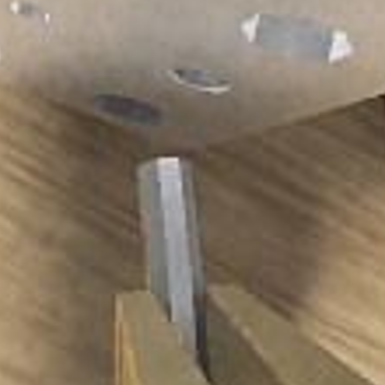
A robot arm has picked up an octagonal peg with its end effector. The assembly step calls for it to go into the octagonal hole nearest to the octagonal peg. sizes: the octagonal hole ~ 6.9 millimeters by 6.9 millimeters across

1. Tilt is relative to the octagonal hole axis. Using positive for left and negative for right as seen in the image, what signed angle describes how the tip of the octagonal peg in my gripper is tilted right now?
21°

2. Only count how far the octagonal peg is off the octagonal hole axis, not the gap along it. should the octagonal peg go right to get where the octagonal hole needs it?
yes

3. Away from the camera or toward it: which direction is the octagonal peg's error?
Away from the camera.

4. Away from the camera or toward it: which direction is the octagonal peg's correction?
Toward the camera.

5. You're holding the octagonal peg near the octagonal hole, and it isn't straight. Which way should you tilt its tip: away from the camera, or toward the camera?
toward

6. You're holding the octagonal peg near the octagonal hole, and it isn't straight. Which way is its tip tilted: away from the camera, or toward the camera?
away

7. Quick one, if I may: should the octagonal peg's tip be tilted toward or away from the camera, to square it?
Toward
